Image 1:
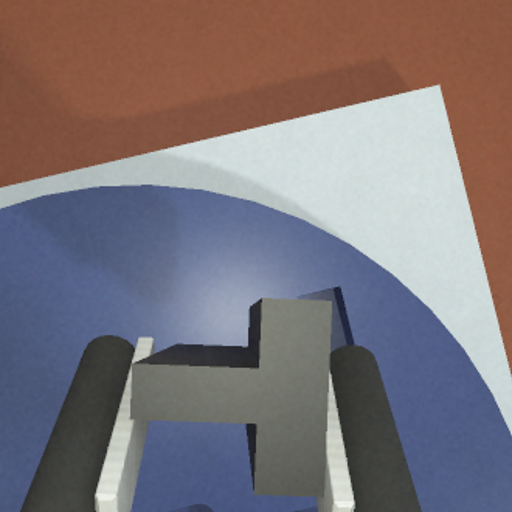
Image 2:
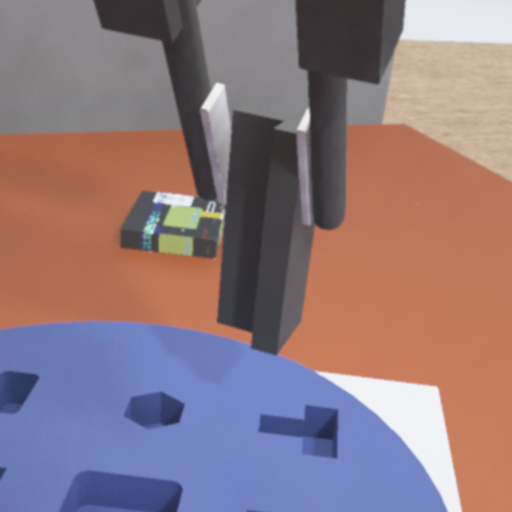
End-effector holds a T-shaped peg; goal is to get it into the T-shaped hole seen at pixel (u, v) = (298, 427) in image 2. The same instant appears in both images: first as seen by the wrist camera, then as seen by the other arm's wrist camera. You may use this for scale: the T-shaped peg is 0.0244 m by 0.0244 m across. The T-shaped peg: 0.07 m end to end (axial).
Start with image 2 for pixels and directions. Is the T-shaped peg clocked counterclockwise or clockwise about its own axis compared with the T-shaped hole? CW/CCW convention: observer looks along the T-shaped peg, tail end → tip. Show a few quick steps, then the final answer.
Across its tip, its midline runs from (220, 318) to (289, 337)
Matched to the T-shaped hole, that would run from (217, 323) to (291, 332)
So it's rolled about 16° clockwise
Answer: clockwise
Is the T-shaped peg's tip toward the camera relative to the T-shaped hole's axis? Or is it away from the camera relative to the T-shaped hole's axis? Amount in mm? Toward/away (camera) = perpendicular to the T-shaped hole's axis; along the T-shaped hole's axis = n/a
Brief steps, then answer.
Tip at (254, 327), T-shaped hole at (298, 427)
Gap along the axis ≈ 36.2 mm
Pushed straight in, it lands at (245, 415)
Its miss has a component of 5.5 px away from the camera
Scale that way ≈ 1.76 px/mm
Offset = 5.5 / 1.76 = 3.1 mm
Answer: away, 3.1 mm
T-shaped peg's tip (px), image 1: (231, 361)
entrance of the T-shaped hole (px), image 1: (303, 347)
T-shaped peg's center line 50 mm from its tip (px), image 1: (230, 381)
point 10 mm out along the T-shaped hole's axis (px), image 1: (306, 349)
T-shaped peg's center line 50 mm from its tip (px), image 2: (270, 183)
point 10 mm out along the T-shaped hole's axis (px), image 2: (302, 404)
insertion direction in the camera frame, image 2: [-0.12, 0.85, 0.51]
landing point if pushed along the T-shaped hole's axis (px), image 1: (232, 353)
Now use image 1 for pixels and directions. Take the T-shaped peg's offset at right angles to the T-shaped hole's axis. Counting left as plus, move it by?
-19.2 mm
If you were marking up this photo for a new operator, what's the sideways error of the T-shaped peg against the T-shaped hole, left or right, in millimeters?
Left, 19.2 mm
